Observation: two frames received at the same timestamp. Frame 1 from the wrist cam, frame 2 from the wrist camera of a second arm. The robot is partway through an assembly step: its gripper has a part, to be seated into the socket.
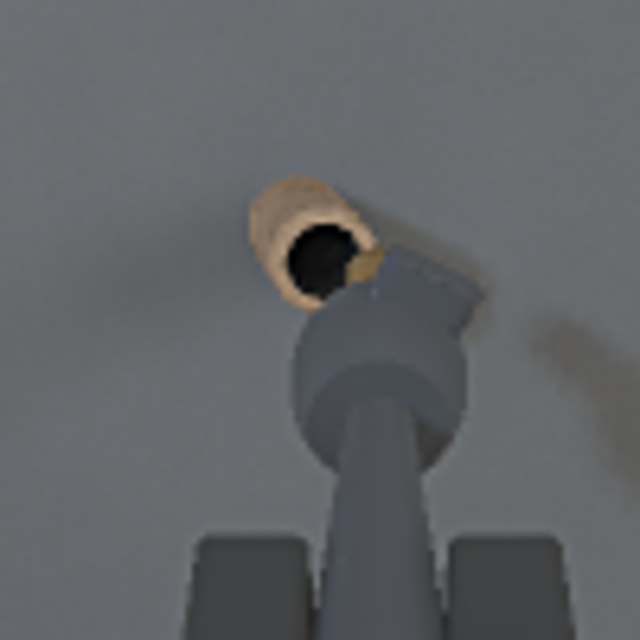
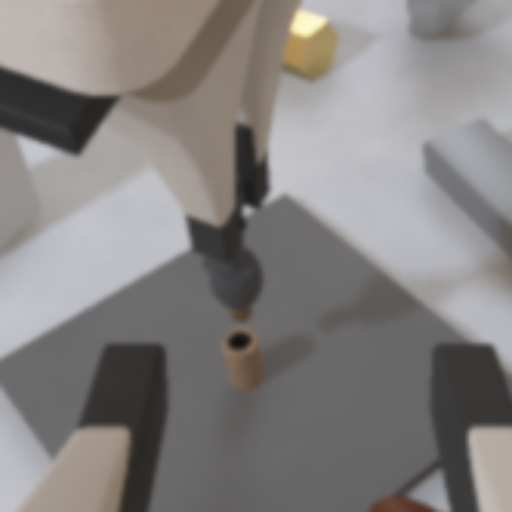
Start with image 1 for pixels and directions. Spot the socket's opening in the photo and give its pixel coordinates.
[324, 261]
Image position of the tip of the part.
[379, 277]
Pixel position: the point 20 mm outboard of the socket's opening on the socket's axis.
[366, 318]
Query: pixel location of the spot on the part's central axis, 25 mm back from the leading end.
[379, 412]
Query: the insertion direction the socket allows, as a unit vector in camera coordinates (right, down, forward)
[-0.19, -0.19, 0.96]
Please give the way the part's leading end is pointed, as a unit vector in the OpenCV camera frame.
[0.00, -0.36, 0.93]
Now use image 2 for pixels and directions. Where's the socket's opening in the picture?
[239, 341]
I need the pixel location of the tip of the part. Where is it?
[241, 313]
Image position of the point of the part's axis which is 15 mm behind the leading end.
[237, 286]
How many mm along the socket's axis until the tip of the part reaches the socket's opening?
7.7 mm
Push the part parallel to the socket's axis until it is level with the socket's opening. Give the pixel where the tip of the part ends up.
[245, 331]
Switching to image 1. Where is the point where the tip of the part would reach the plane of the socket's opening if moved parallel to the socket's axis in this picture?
[362, 257]
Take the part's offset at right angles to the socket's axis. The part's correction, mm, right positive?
-3.5 mm
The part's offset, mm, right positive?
3.5 mm
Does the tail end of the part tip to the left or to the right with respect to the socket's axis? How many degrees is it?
Left, 11°
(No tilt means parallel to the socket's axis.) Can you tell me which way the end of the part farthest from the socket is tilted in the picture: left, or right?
Left
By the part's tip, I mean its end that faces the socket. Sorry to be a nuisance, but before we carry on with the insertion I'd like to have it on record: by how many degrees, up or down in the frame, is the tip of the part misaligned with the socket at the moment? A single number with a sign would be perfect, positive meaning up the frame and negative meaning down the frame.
+10°
